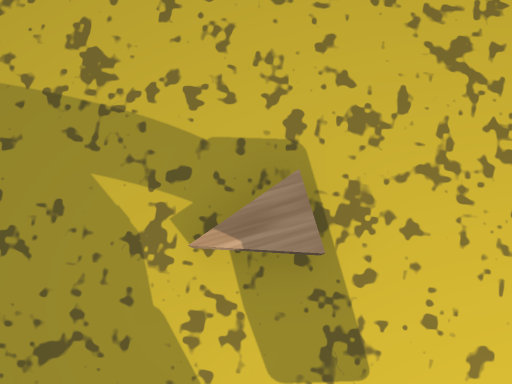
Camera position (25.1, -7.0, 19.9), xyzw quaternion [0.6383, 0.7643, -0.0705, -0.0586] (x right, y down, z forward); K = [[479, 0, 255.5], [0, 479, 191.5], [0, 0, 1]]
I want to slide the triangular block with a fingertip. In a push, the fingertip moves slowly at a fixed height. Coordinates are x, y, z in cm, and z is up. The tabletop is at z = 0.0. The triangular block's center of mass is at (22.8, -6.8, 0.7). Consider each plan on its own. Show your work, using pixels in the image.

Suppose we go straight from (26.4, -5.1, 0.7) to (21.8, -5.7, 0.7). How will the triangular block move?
Center of mass: (270, 224)
Path: (298, 321) to (303, 205)
Looking along the push, its line passes 1.3 cm right of the center of mass.
Pushing on the right turns it counterclockwise.
Answer: It slides, and turns counterclockwise by about 55° (seen from above).

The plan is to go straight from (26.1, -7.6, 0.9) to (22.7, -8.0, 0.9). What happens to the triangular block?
Center of mass: (270, 224)
Path: (236, 301) to (242, 216)
Looking along the push, its line passes 1.1 cm left of the center of mass.
Pushing on the left turns it clockwise.
Answer: It slides, and turns clockwise by about 40° (seen from above).

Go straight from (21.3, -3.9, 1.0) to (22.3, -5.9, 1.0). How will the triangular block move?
Center of mass: (270, 224)
Path: (350, 199) to (297, 214)
Looking along the push, its line passes 0.1 cm right of the center of mass.
That leaves almost no lever to turn it.
Answer: It slides along with almost no turn.
